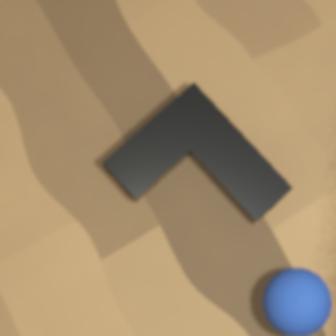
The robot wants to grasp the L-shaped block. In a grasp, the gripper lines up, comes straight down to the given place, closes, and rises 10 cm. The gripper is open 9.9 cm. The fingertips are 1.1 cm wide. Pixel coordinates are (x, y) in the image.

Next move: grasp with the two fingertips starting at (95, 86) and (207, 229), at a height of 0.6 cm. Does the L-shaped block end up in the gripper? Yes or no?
Yes
